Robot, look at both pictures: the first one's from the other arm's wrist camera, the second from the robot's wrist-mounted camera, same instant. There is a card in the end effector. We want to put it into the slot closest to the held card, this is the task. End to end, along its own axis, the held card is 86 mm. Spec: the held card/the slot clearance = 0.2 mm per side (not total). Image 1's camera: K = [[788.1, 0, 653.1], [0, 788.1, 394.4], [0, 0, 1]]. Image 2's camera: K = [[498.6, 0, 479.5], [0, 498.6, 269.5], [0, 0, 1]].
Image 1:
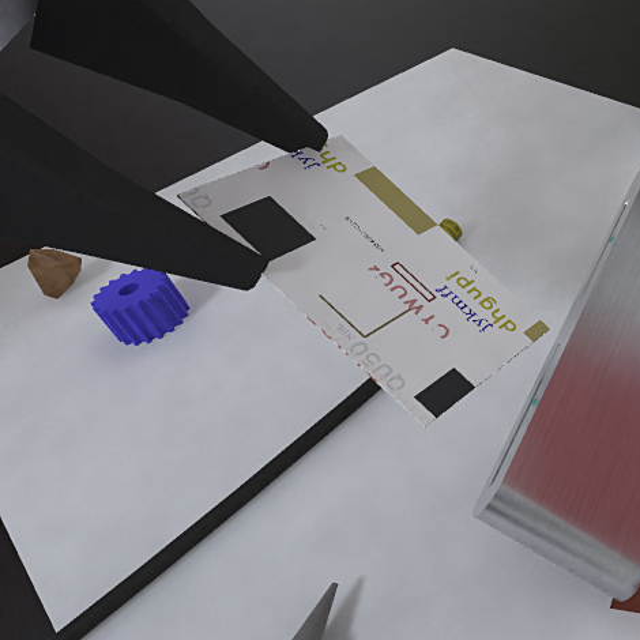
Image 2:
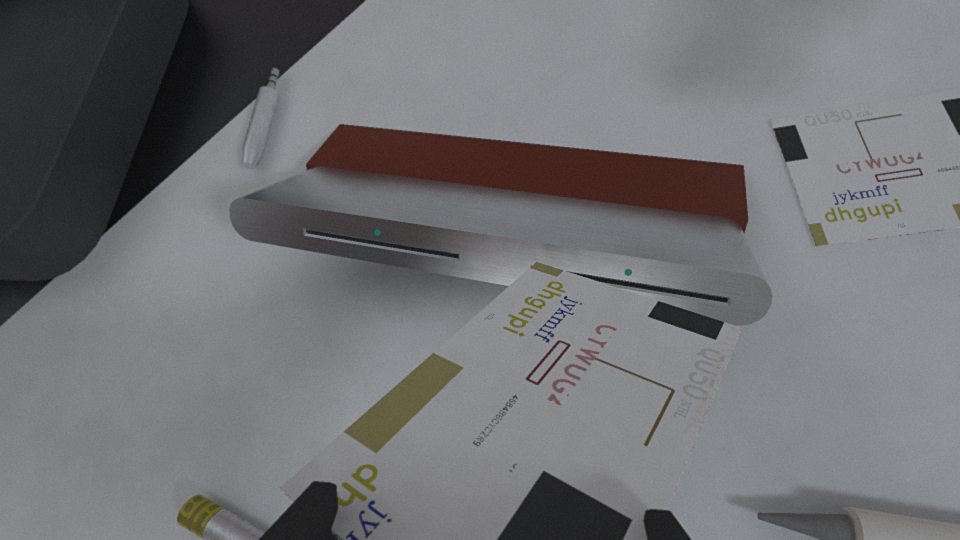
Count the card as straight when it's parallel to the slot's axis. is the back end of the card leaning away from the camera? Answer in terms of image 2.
yes
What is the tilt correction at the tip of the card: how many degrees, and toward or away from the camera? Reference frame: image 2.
6° away from the camera
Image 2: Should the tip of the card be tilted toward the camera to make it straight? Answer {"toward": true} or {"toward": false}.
{"toward": false}
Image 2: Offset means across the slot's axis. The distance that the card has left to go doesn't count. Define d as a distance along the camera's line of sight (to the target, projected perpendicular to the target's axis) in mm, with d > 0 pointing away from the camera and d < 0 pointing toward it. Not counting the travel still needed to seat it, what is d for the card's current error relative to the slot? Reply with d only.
-4.8
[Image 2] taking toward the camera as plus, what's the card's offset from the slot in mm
+4.8 mm
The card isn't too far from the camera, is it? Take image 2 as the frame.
No, it isn't.
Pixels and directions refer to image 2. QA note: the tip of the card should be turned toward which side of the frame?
Left
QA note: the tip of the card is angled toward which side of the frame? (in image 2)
Right
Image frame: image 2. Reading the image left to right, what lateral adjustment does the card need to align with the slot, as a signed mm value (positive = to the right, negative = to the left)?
-0.9 mm
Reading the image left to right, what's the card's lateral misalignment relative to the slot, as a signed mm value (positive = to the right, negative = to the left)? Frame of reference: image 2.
+0.9 mm
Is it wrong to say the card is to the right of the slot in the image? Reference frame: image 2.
No
